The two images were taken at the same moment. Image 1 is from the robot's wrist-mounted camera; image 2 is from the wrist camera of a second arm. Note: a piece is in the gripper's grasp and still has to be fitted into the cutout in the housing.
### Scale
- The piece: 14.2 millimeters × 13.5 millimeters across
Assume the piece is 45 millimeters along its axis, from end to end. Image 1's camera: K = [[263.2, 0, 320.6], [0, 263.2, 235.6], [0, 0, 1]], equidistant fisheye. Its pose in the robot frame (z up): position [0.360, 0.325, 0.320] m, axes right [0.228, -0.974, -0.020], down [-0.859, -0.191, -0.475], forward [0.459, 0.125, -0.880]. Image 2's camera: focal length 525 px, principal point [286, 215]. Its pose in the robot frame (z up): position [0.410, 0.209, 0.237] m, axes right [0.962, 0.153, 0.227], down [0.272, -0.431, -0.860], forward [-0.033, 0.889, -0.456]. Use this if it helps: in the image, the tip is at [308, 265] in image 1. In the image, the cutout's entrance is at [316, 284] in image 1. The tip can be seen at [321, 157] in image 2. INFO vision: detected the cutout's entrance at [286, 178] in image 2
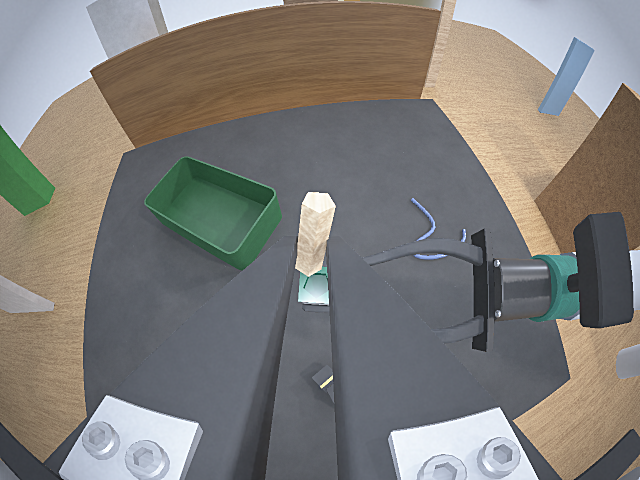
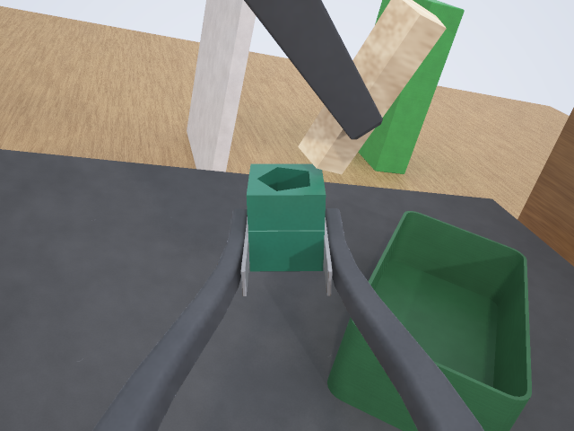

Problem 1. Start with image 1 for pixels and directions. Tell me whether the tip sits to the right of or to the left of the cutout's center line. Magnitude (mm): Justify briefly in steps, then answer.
Tip at [308, 265], cutout at [316, 284]
Gap along the axis ≈ 3.8 mm
Pushed straight in, it lands at [308, 266]
Its miss has a component of 8.5 px left
Scale that way ≈ 1.8 px/mm
Offset = 8.5 / 1.8 = 4.7 mm
=> 4.7 mm left

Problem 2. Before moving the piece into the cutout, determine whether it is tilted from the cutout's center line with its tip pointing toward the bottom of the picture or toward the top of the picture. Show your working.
Tip at [308, 265]
30 mm back along its center line: [314, 226]
If it were straight, that would be at [304, 255]
The difference has a component of 31.0 px toward the top of the picture
At about 2.18 px/mm, that's 31.0 / 2.18 = 14.2 mm
Its rear end leans asin(14.2 / 30) = 28° that way, so its tip points toward the bottom of the picture
=> Down

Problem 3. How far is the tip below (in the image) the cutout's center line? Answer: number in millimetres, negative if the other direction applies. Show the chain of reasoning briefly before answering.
Tip at [308, 265], cutout at [316, 284]
Gap along the axis ≈ 3.8 mm
Pushed straight in, it lands at [308, 266]
Its miss has a component of 18.0 px toward the top of the picture
Scale that way ≈ 1.78 px/mm
Offset = 18.0 / 1.78 = 10.1 mm
=> -10.1

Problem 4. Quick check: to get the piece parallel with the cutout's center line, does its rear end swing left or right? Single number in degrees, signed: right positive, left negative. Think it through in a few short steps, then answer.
Tip at [308, 265]
30 mm back along its center line: [314, 226]
If it were straight, that would be at [304, 255]
The difference has a component of 9.4 px right
At about 2.24 px/mm, that's 9.4 / 2.24 = 4.2 mm
Its rear end leans asin(4.2 / 30) = 8° that way, so its tip points left
=> -8

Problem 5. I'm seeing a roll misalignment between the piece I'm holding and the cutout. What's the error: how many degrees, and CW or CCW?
4° CCW

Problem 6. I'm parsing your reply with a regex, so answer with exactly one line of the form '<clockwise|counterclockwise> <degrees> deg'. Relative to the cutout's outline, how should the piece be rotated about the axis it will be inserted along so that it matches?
clockwise 4 deg
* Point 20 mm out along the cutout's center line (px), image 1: [316, 281]
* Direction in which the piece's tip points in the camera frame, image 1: [-0.13, 0.68, 0.72]
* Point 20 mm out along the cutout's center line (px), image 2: [285, 106]
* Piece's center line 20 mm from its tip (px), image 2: [361, 98]
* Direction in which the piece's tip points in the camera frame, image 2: [-0.48, 0.70, 0.52]
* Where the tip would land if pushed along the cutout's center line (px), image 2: [320, 170]
